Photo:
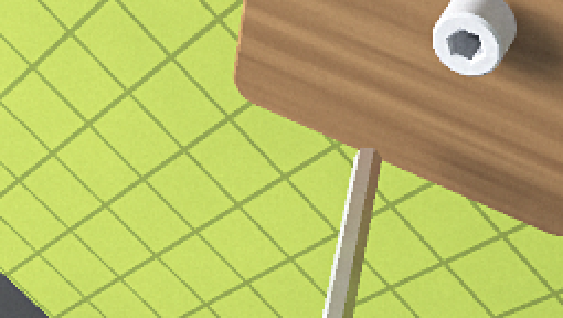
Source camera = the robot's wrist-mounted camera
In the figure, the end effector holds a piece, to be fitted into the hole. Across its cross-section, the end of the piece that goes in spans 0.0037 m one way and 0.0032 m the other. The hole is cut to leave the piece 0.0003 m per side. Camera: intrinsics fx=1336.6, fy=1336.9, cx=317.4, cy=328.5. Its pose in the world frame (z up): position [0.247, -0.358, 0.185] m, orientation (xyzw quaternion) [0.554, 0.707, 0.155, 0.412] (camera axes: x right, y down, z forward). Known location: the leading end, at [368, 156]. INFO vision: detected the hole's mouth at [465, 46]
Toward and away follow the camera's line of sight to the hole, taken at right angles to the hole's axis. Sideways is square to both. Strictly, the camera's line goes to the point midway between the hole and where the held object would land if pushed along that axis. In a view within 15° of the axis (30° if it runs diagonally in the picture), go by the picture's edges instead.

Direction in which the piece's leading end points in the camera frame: [0.15, -0.76, 0.63]
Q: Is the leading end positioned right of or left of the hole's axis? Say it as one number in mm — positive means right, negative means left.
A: -2.8
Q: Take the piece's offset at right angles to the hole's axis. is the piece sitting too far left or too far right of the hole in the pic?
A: too far left
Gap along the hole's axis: 0.6 mm
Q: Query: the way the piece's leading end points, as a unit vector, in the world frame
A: [-0.03, -0.27, -0.96]
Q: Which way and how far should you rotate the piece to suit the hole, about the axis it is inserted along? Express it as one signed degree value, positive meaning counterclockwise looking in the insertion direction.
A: -16°
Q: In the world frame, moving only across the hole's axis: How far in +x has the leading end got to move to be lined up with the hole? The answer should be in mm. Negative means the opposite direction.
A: -21.2
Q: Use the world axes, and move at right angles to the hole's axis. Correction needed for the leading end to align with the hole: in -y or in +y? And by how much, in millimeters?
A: 10.6 mm +y
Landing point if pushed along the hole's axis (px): [370, 153]
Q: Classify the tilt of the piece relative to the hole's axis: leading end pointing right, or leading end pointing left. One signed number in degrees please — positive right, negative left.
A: -15
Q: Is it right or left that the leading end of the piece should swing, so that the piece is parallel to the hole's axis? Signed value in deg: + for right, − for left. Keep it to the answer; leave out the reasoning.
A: +15
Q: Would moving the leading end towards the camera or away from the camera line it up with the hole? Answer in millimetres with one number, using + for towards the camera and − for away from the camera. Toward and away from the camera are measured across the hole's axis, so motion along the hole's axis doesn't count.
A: +23.5
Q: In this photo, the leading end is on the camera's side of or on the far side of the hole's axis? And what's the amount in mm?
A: 23.5 mm to the far side
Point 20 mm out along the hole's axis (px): [403, 146]
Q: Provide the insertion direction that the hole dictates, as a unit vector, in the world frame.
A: [0.00, 0.00, -1.00]
